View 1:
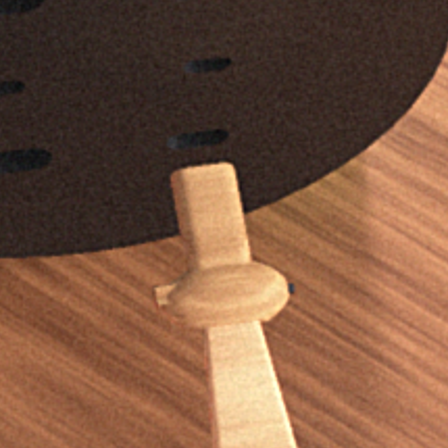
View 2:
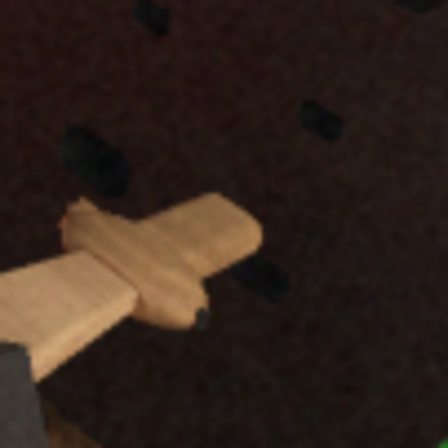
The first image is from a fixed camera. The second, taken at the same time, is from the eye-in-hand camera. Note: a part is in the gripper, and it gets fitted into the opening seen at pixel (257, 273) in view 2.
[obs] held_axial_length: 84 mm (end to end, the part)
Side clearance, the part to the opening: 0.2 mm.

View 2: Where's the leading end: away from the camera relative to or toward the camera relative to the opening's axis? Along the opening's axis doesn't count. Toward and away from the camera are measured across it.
Toward

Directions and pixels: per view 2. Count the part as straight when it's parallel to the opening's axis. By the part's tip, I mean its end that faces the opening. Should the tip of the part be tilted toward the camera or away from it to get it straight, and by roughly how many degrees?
Away from the camera, 5°

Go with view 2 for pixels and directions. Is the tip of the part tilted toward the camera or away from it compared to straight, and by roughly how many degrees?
Toward the camera, 5°

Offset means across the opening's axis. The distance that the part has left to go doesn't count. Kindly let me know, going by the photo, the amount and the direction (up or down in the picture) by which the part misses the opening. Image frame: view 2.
Up, 8 mm
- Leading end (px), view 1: x=201, y=170
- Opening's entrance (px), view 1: x=198, y=139
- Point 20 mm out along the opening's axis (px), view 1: x=217, y=237
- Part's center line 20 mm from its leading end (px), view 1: x=222, y=281
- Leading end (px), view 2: x=230, y=222
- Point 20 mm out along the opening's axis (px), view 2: x=186, y=293
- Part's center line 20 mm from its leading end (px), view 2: x=145, y=262
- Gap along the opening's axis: 11 mm
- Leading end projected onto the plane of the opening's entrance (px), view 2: x=267, y=216
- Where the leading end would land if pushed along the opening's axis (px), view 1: x=191, y=116
